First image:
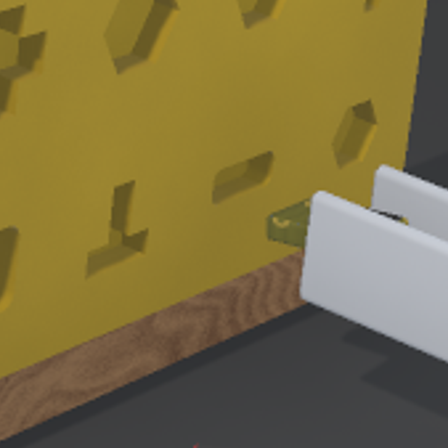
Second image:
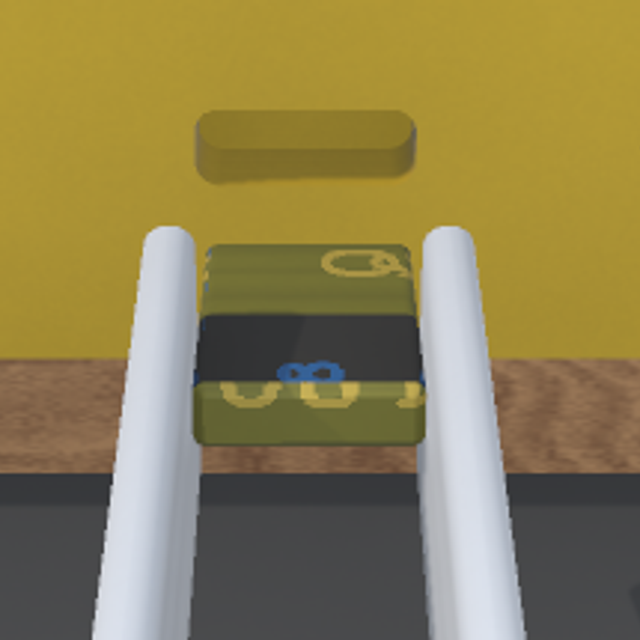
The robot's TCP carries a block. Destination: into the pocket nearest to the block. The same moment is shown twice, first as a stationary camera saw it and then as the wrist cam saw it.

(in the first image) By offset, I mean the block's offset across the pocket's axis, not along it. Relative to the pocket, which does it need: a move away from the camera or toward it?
toward
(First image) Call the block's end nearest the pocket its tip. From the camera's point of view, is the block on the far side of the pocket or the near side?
The far side
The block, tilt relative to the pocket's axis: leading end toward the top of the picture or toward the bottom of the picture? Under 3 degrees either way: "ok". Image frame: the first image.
Down
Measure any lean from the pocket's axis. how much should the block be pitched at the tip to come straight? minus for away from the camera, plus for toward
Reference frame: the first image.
+3°
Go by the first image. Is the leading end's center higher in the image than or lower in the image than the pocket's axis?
Lower
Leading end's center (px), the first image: (289, 216)
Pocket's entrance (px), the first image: (243, 177)
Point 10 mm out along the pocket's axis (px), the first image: (281, 193)
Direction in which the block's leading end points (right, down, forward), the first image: [-0.84, -0.16, 0.52]
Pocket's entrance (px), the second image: (305, 148)
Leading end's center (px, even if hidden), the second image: (308, 268)
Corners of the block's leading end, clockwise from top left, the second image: (216, 249), (400, 248), (399, 288), (216, 288)
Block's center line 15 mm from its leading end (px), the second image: (308, 358)
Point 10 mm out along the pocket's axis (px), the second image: (305, 210)
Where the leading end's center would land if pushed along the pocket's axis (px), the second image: (308, 188)
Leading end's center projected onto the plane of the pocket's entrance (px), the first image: (241, 196)
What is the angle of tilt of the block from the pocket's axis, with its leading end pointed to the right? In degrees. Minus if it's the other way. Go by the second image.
0
